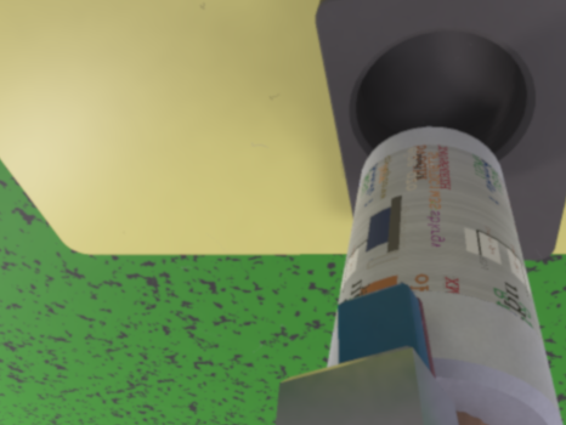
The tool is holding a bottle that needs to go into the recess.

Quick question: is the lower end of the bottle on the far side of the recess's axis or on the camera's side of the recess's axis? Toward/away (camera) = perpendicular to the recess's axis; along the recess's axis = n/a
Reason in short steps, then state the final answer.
Leading end at [429, 183], recess at [439, 113]
Gap along the axis ≈ 12.5 mm
Pushed straight in, it lands at [427, 158]
Its miss has a component of 42.9 px away from the camera
Scale that way ≈ 2.5 px/mm
Offset = 42.9 / 2.5 = 17.2 mm
=> Far side

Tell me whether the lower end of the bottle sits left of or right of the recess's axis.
Left

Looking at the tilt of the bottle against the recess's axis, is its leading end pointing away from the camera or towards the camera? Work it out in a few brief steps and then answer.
Leading end at [429, 183]
50 mm back along its center line: [432, 316]
If it were straight, that would be at [442, 329]
The difference has a component of 12.2 px towards the camera
At about 2.4 px/mm, that's 12.2 / 2.4 = 5.1 mm
Its rear end leans asin(5.1 / 50) = 6° that way, so its leading end points away from the camera
=> Away

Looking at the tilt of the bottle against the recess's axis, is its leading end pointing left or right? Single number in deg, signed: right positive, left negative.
2

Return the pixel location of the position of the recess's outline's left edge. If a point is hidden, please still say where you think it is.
[356, 124]

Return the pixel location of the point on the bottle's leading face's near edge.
[423, 130]

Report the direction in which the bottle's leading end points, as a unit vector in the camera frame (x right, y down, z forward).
[0.15, -0.58, 0.80]
